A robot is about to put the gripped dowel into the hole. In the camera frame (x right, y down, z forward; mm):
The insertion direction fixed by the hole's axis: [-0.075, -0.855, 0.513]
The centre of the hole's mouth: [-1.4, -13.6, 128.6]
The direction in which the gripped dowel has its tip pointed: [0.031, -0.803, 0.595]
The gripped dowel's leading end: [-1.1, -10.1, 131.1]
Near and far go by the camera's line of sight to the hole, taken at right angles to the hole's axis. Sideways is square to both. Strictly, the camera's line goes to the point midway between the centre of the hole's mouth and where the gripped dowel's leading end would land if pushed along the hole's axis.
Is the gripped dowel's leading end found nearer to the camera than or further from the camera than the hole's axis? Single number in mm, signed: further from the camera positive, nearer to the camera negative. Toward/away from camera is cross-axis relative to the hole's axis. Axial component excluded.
4.0
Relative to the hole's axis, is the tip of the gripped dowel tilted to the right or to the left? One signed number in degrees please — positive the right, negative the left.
6
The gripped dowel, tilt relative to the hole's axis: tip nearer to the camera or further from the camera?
Further
